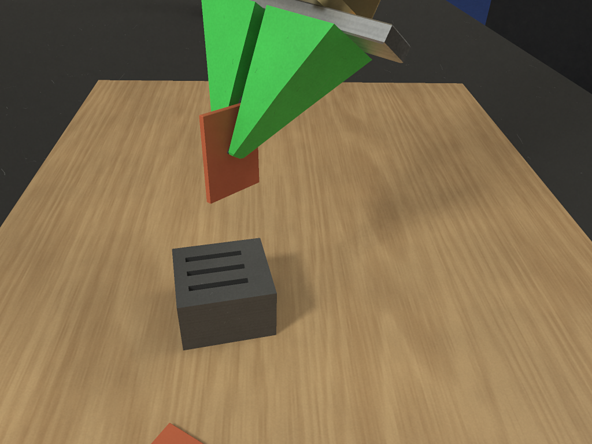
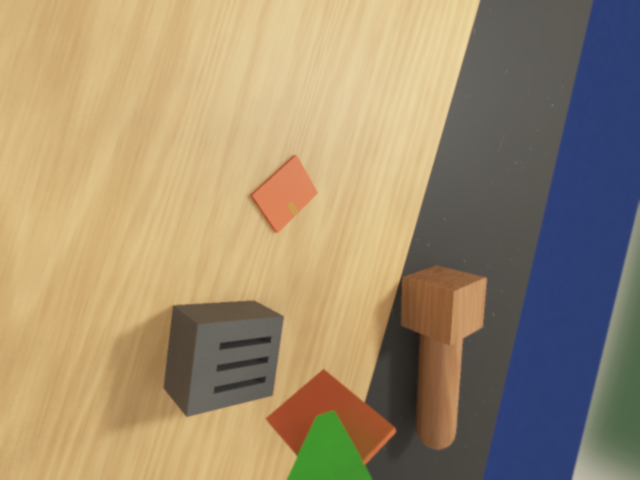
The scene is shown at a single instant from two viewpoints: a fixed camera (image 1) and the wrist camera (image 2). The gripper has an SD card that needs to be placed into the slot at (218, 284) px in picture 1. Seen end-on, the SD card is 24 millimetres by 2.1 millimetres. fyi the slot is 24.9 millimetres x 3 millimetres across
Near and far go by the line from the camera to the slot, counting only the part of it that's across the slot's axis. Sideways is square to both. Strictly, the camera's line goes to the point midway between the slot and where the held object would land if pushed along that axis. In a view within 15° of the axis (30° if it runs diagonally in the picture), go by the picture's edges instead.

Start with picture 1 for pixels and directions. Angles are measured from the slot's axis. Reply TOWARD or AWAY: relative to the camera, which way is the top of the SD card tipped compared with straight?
AWAY
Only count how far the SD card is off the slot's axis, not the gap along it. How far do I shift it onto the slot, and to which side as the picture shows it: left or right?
8 mm to the left
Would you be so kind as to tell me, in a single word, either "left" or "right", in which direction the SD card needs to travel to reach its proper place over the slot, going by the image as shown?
left
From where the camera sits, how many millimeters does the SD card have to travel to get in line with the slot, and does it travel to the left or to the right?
8 mm, to the left
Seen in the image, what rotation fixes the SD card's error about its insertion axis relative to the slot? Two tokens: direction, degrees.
clockwise 34
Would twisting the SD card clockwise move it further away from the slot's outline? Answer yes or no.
No
